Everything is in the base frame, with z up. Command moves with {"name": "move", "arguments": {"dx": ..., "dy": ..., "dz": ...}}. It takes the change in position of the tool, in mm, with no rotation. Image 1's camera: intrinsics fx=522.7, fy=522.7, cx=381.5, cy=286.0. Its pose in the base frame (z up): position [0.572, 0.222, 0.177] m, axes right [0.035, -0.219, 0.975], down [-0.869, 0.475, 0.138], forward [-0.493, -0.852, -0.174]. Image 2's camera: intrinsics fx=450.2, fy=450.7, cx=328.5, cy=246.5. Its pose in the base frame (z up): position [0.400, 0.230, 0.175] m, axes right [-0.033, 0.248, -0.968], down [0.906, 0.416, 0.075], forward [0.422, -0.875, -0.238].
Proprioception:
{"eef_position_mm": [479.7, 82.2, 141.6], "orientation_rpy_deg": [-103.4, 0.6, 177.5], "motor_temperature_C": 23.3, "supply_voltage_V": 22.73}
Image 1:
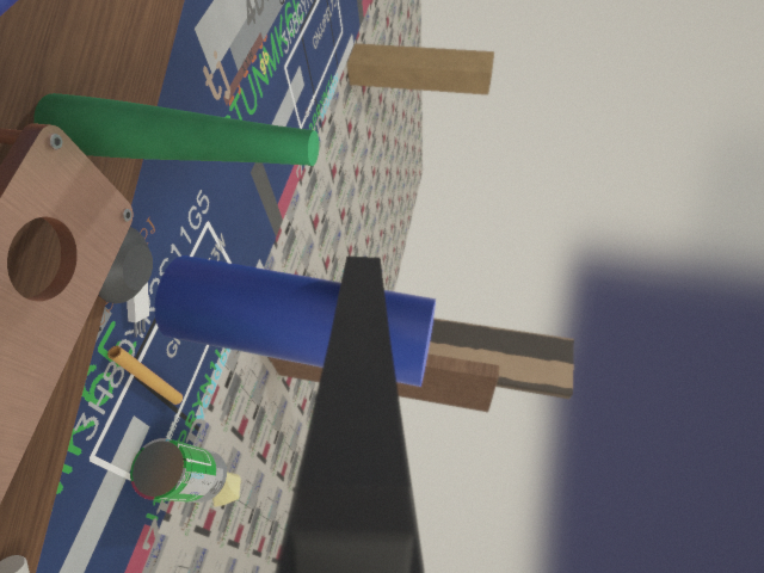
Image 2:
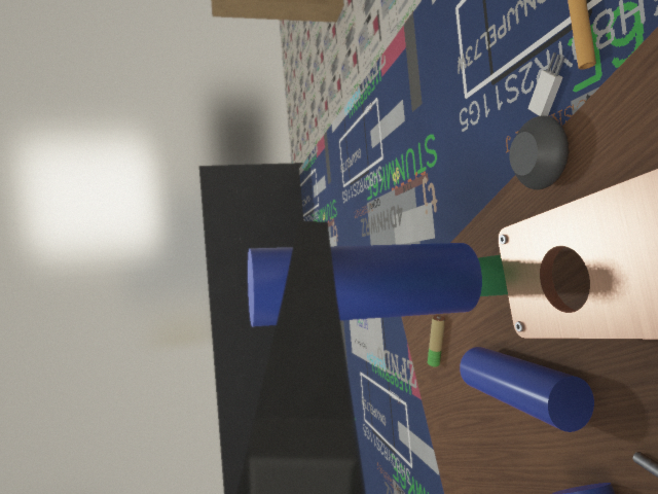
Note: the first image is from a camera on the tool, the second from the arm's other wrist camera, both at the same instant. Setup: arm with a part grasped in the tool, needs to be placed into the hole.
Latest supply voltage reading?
22.73 V
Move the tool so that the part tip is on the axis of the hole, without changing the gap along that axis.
{"name": "move", "arguments": {"dx": 6.2, "dy": -0.5, "dz": 0.0}}
